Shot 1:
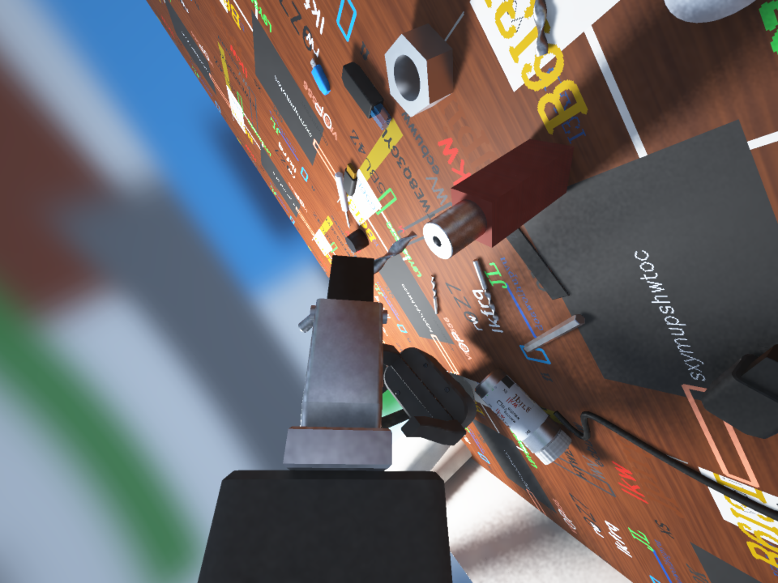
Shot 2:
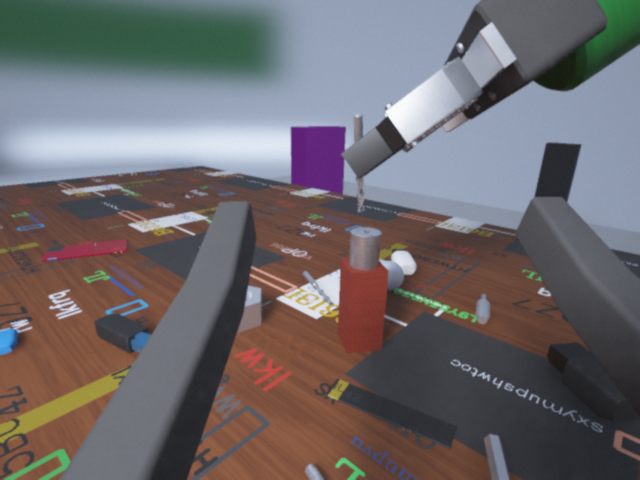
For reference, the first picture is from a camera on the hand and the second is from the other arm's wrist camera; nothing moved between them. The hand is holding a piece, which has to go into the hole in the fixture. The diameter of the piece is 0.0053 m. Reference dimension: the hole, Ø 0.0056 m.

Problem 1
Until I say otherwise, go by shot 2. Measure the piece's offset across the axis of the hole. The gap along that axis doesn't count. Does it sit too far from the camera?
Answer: Yes.
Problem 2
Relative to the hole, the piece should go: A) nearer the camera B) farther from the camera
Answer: A
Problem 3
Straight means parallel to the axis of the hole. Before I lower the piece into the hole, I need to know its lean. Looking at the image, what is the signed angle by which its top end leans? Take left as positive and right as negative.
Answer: 4°
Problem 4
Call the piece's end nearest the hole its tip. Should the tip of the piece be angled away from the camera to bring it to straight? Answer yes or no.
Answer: no
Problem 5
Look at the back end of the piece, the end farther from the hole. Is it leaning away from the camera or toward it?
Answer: Toward it
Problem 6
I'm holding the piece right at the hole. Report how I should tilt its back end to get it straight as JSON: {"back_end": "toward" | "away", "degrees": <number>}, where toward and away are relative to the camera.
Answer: {"back_end": "away", "degrees": 21}
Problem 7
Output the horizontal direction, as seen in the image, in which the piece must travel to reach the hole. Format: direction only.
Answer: right
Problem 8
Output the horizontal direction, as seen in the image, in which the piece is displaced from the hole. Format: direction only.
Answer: left
